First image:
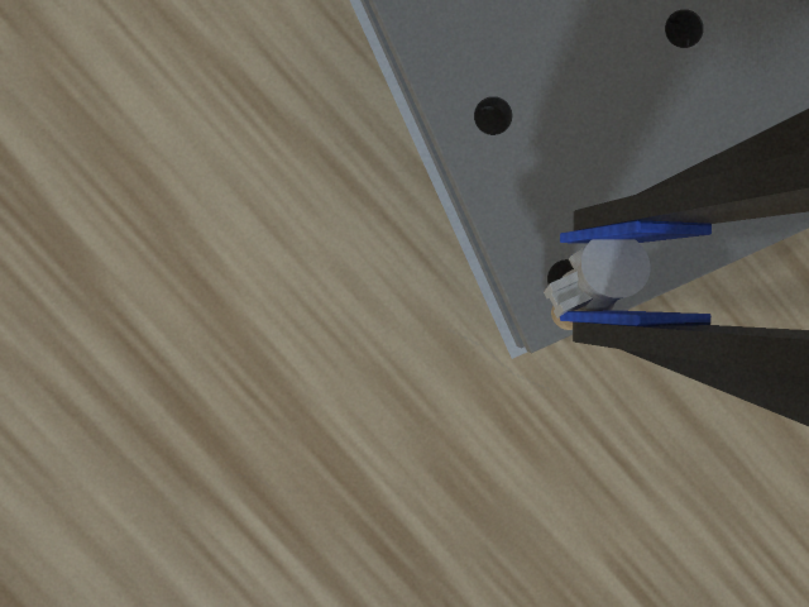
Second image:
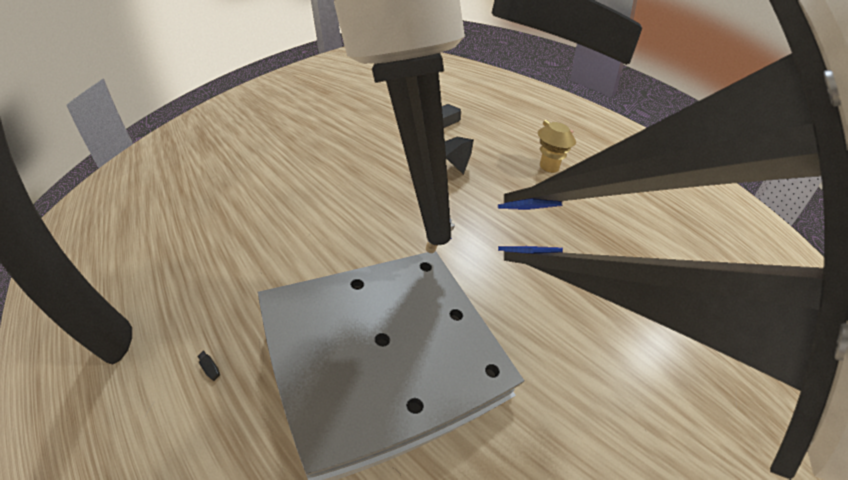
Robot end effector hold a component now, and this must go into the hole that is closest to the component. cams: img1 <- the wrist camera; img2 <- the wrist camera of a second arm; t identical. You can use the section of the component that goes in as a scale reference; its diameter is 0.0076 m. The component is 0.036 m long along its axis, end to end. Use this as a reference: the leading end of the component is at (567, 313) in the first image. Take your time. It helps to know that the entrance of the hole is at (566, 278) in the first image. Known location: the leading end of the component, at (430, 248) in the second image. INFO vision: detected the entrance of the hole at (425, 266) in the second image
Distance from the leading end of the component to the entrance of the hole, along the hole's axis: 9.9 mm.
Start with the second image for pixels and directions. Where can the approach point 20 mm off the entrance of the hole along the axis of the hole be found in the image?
(431, 246)
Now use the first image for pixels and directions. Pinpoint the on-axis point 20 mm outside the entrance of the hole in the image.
(589, 276)
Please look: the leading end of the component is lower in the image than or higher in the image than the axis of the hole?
lower
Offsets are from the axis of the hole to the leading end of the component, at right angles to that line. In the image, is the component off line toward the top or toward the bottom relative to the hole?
Toward the bottom
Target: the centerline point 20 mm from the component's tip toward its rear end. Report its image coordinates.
(591, 289)
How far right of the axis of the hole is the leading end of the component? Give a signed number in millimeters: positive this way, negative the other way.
-2.1
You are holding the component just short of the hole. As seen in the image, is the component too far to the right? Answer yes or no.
No
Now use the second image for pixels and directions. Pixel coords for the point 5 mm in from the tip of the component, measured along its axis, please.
(432, 245)
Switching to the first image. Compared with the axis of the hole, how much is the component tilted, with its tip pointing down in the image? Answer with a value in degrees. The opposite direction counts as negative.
+16
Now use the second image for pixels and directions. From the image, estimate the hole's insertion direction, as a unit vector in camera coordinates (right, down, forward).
[-0.17, 0.73, 0.67]
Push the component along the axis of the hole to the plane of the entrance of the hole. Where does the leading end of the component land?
(428, 258)
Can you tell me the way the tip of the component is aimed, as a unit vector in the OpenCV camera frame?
[-0.17, 0.52, 0.84]
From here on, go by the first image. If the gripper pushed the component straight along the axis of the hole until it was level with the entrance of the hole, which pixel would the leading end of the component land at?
(557, 312)
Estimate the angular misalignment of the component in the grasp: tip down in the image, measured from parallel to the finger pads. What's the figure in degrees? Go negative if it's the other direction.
+16
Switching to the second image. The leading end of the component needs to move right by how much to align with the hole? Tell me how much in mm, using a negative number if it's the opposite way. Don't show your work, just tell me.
-0.1
